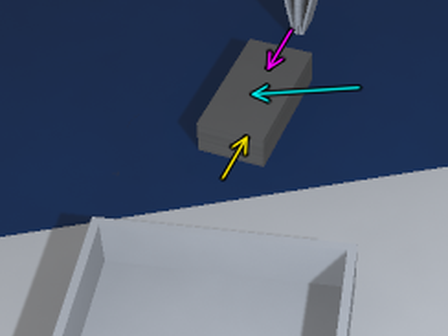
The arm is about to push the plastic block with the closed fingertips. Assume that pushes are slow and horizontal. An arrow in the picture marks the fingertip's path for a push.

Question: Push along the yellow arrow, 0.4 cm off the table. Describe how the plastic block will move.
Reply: It slides along with almost no turn.
